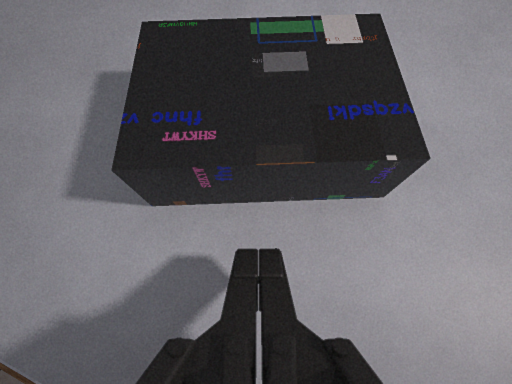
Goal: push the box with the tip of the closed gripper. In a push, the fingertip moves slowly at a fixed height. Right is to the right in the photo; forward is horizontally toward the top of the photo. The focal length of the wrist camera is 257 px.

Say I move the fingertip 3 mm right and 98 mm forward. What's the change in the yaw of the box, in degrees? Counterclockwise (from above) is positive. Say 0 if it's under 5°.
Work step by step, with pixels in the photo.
The push goes from (258, 265) to (263, 89).
In the photo, it goes mostly up.
The center of mass is at (264, 110). Projected to the push's height, it's at (264, 105).
The push's line passes through the center of mass.
Pushing up, through the center of mass, slides it with almost no turn.
Answer: 0

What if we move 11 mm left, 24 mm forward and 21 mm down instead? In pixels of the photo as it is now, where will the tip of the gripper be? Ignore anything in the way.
(238, 225)

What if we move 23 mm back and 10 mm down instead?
(258, 325)

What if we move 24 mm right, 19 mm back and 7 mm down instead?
(316, 314)

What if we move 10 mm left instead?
(234, 265)
